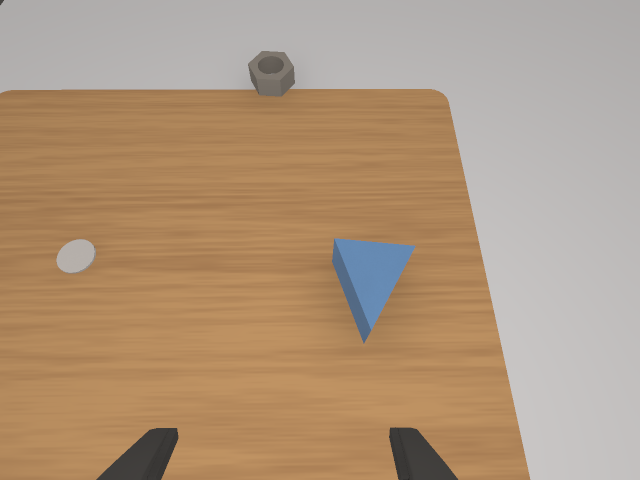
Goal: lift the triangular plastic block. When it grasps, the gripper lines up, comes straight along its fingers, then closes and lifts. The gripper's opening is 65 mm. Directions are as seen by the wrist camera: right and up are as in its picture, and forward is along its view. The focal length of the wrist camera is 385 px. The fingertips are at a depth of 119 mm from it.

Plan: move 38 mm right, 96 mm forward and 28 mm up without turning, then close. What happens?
It's held firmly, and lifts cleanly.

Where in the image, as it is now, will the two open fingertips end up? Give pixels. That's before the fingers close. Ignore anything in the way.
[310, 296] and [426, 296]

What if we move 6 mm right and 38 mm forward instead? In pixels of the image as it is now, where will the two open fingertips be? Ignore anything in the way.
[227, 385] and [386, 385]

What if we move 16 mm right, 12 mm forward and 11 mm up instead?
[238, 383] and [429, 383]

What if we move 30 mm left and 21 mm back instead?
[30, 472] and [285, 471]

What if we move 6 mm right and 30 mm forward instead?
[223, 393] and [391, 393]
